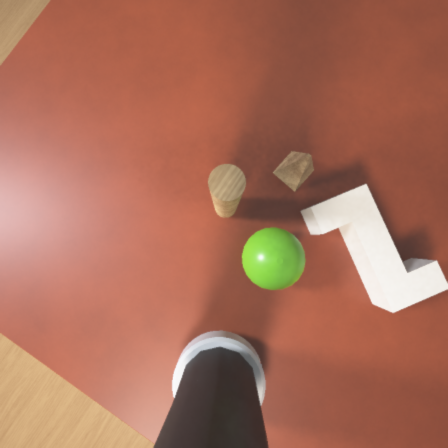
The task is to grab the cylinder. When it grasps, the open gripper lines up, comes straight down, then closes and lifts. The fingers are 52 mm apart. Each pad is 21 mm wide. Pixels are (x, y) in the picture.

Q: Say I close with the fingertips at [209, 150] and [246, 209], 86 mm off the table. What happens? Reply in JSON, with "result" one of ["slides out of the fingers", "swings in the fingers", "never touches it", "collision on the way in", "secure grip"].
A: {"result": "secure grip"}
